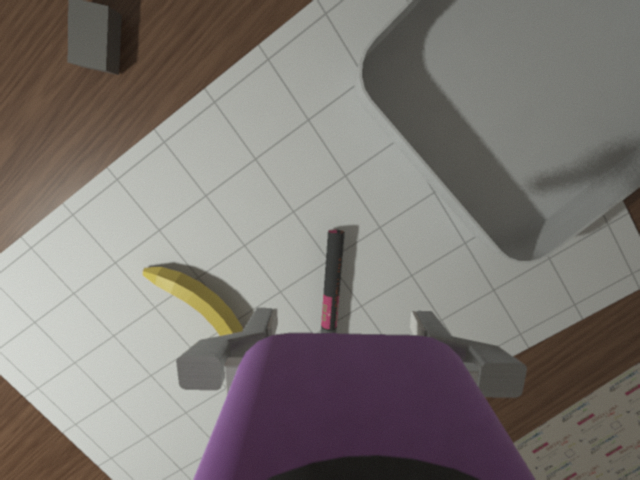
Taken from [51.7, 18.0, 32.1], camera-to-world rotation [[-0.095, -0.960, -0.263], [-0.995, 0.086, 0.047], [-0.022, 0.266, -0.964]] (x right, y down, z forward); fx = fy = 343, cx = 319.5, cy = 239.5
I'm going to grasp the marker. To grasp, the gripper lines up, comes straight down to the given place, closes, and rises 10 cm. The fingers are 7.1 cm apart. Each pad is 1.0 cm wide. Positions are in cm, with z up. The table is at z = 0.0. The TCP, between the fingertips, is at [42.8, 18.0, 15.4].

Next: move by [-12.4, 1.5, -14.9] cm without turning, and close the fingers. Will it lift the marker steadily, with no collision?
Yes

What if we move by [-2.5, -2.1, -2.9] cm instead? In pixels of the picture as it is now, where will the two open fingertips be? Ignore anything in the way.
[322, 326] and [434, 329]

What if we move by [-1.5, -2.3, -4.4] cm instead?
[324, 302] and [430, 304]

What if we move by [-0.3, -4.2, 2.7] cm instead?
[361, 344] and [518, 347]
